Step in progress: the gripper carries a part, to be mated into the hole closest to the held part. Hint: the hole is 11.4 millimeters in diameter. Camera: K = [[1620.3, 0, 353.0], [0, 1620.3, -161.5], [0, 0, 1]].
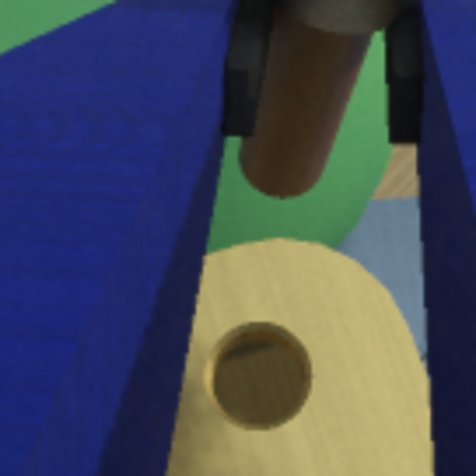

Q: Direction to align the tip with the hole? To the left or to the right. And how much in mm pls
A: 0.9 mm left
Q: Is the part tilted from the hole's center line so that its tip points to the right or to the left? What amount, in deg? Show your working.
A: Tip at (282,156)
30 mm back along its center line: (321,25)
If it were straight, that would be at (292,20)
The difference has a component of 29.4 px to the right
At about 11.73 px/mm, that's 29.4 / 11.73 = 2.5 mm
Its tail end leans asin(2.5 / 30) = 5° that way, so its tip points to the left
=> 5° left
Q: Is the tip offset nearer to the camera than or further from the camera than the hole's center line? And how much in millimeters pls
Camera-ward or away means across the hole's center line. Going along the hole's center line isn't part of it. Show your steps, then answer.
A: Tip at (282,156), hole at (258,375)
Gap along the axis ≈ 43.8 mm
Pushed straight in, it lands at (271,293)
Its miss has a component of 82.4 px further from the camera
Scale that way ≈ 8.26 px/mm
Offset = 82.4 / 8.26 = 10.0 mm
=> 10.0 mm further
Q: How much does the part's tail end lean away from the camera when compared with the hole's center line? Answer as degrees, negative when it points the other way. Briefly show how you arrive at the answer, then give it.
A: Tip at (282,156)
30 mm back along its center line: (321,25)
If it were straight, that would be at (292,20)
The difference has a component of 2.3 px nearer to the camera
At about 10.52 px/mm, that's 2.3 / 10.52 = 0.2 mm
Its tail end leans asin(0.2 / 30) = 0° that way
=> 0
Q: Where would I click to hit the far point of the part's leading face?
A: (285,115)
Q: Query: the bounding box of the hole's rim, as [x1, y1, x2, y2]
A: [211, 328, 305, 424]
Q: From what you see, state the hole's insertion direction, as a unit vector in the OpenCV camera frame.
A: [-0.07, 0.55, 0.83]
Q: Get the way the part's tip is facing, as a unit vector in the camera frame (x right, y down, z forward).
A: [-0.15, 0.54, 0.83]
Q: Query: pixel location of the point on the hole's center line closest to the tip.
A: (266,252)
